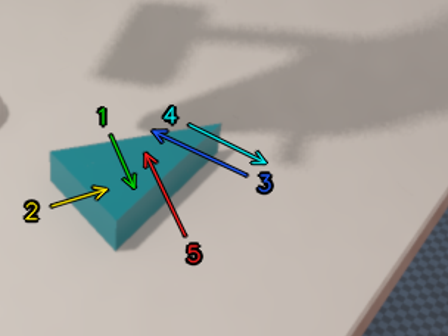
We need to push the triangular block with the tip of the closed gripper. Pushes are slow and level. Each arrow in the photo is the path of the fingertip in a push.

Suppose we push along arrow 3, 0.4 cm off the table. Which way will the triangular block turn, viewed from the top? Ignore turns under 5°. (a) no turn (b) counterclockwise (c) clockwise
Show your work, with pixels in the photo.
The push goes from (246, 175) to (153, 131).
In the photo, it goes mostly left.
The center of mass is at (130, 177). Projected to the push's height, it's at (130, 187).
The push's line passes above the center of mass.
Pushing left, above the center of mass, turns it counterclockwise.
Answer: b
